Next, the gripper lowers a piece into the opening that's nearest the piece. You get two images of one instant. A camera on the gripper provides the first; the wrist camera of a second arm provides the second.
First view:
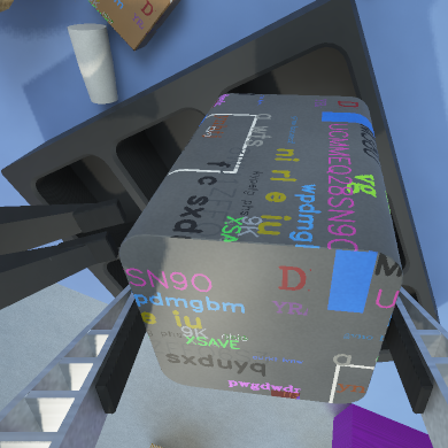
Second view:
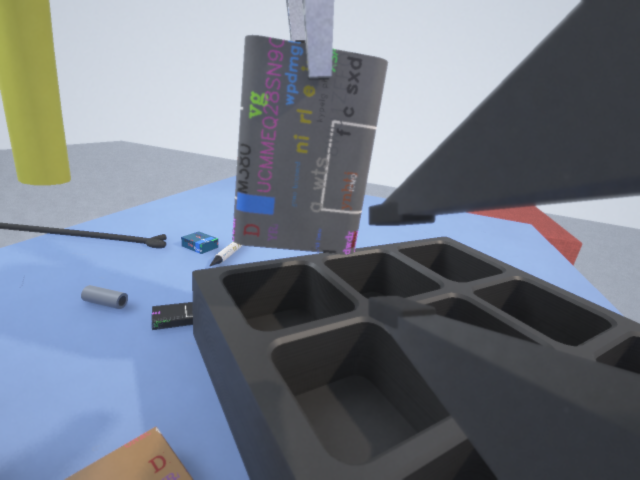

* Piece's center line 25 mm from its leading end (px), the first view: [281, 201]
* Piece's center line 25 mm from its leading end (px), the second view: [298, 185]
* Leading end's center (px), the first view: [287, 168]
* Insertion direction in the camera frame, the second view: [-0.12, 0.92, 0.36]
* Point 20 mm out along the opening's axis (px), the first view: [291, 152]
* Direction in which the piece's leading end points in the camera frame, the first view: [0.13, -0.66, 0.74]

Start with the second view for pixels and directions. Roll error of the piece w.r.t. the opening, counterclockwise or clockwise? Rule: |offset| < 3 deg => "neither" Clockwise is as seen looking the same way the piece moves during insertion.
Clockwise

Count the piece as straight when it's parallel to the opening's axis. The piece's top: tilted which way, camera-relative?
Away from the camera.

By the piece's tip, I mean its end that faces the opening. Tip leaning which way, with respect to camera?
Toward the camera.
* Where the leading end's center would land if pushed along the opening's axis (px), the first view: [298, 135]
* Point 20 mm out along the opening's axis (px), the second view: [290, 257]
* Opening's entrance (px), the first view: [297, 134]
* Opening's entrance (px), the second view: [287, 289]
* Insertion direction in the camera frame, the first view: [0.20, -0.63, 0.75]
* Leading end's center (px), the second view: [292, 231]
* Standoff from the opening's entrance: 35 mm
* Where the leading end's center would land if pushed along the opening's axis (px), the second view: [287, 288]

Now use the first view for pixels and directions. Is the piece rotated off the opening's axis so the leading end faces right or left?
Left

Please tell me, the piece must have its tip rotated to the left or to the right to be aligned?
To the right.
